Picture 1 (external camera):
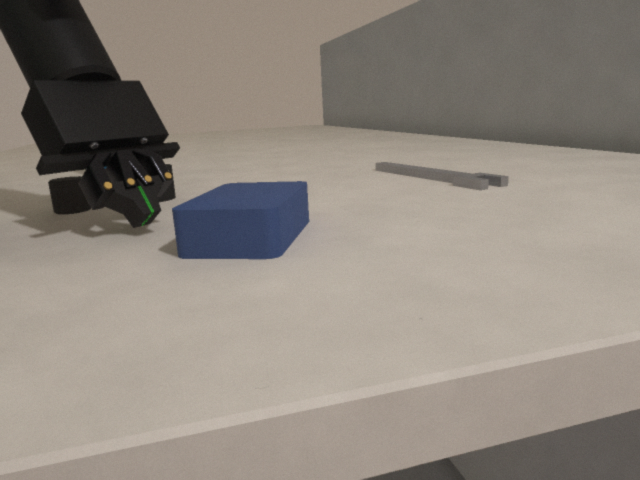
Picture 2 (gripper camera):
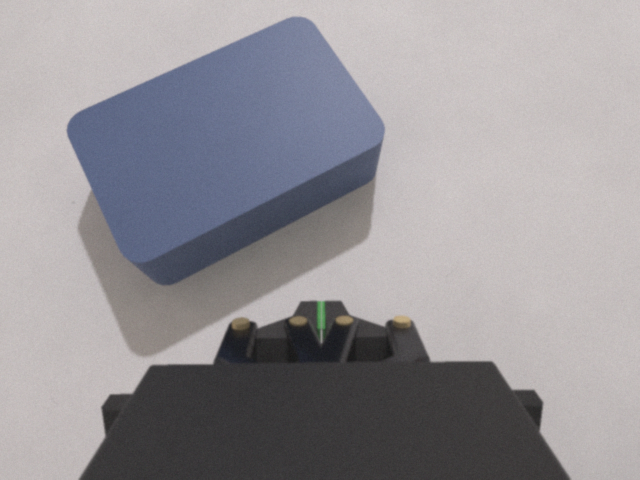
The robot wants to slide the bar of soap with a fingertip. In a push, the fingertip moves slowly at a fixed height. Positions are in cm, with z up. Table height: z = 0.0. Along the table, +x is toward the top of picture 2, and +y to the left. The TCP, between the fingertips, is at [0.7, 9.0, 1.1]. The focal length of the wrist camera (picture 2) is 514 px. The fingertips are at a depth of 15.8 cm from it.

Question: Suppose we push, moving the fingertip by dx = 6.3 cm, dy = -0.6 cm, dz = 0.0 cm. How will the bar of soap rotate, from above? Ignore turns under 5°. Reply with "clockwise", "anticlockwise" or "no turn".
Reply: anticlockwise
